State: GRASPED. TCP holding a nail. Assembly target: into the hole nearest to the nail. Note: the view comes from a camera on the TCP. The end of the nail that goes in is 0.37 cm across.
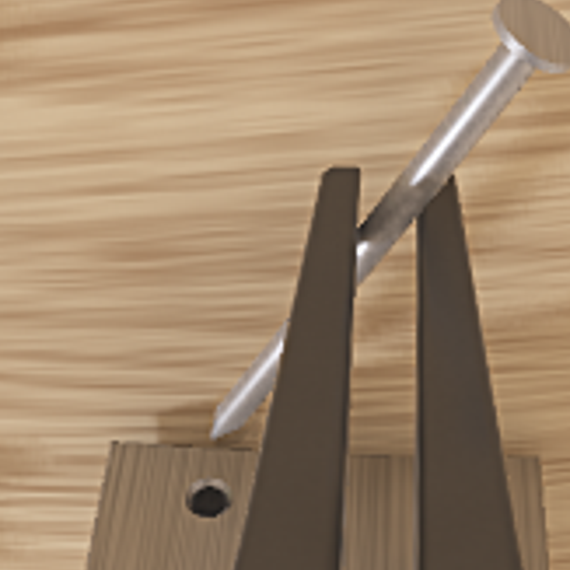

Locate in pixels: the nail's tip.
(213, 436)
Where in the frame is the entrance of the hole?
(208, 497)
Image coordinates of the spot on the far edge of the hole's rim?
(206, 483)
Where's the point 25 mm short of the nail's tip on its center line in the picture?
(301, 328)
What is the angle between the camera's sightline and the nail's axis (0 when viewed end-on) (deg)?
36
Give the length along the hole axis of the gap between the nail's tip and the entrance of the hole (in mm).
10.3
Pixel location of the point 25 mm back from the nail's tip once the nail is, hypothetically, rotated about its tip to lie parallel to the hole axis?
(193, 295)
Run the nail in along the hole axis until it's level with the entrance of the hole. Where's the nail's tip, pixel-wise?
(220, 484)
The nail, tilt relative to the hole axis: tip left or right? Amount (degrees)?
25 degrees left
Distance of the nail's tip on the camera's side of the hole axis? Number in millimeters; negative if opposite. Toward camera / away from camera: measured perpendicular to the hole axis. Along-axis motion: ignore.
-1.8
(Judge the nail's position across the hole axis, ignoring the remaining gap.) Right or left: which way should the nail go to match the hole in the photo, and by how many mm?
Left, 1.6 mm
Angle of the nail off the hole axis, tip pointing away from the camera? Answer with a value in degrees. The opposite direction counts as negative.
10
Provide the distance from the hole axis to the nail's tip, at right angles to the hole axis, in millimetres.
2.4
